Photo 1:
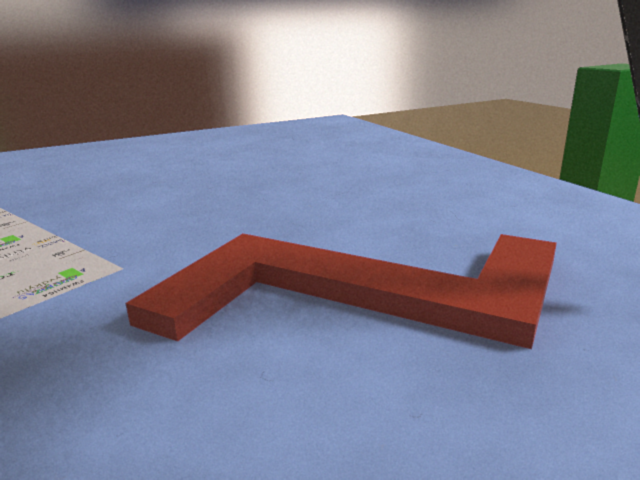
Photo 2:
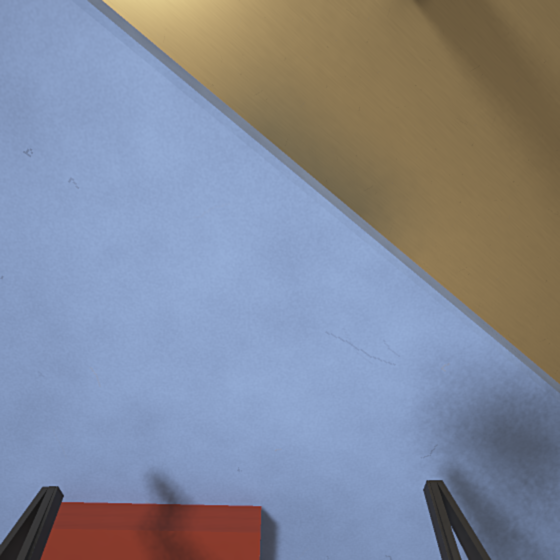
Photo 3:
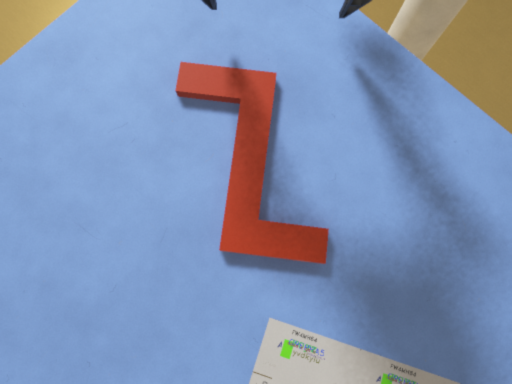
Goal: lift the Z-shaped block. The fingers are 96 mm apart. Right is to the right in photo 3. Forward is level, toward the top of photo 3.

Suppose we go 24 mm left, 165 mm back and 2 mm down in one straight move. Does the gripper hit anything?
No.
